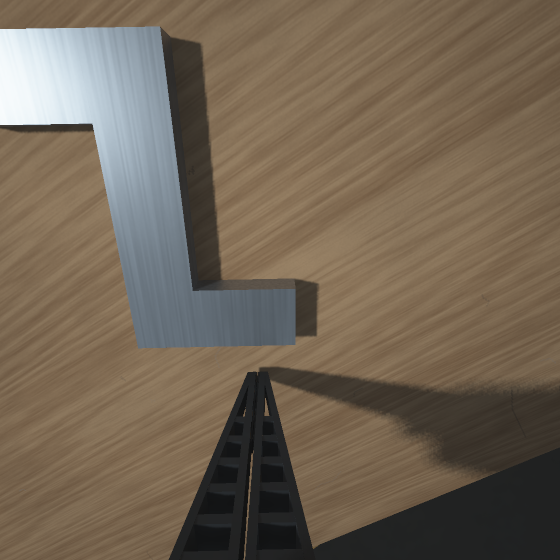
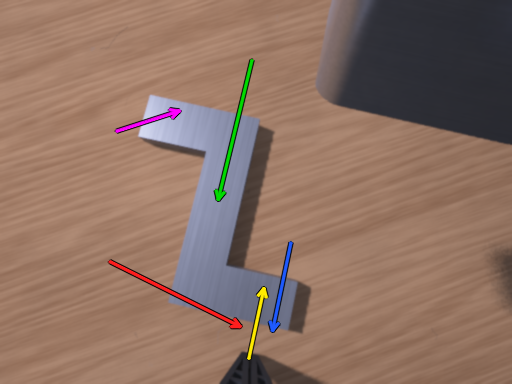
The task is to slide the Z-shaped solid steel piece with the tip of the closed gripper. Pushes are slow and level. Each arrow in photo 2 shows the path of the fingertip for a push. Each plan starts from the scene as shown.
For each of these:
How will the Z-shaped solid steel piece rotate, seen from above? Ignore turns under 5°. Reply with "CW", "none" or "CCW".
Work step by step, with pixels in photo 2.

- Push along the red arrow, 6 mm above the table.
Center of mass: (216, 207)
Path: (110, 261) to (240, 326)
Looking along the push, its line passes 52 mm right of the center of mass.
Pushing on the right turns it counterclockwise.
Answer: CCW

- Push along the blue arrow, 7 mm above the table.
Center of mass: (216, 207)
Path: (290, 242) to (272, 330)
Looking along the push, its line passes 45 mm left of the center of mass.
Pushing on the left turns it clockwise.
Answer: CW
